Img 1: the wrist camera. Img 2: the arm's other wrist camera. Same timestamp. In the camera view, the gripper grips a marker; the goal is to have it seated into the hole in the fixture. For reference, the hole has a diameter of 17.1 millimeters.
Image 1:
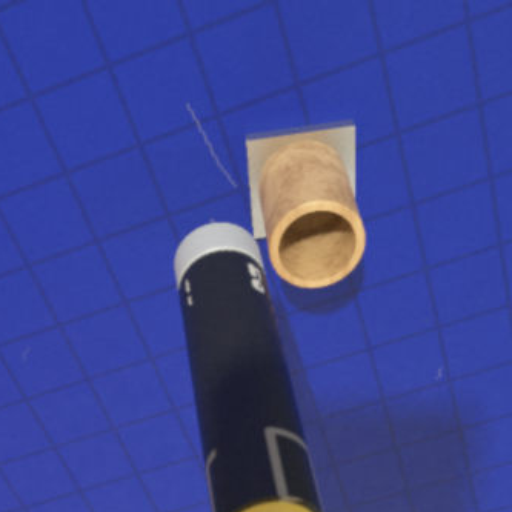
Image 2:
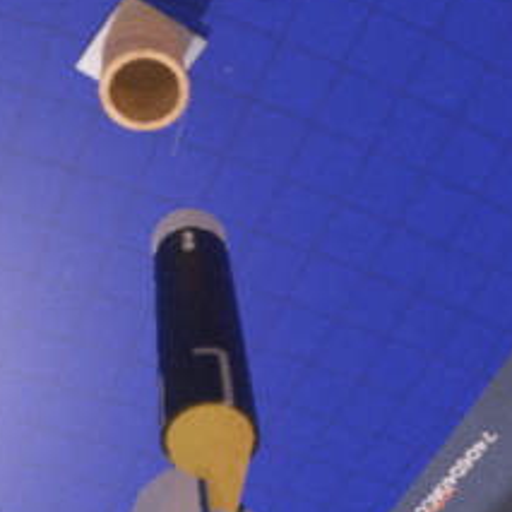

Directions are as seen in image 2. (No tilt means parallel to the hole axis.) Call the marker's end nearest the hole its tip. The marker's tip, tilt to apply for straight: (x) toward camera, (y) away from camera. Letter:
x
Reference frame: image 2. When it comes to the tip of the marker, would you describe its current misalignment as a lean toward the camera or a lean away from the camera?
Away
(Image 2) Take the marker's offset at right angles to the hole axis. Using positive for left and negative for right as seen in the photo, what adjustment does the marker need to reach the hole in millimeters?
+6.3 mm
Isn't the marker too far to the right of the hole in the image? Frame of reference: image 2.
Yes
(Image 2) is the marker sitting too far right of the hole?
yes
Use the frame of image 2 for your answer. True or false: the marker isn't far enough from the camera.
False
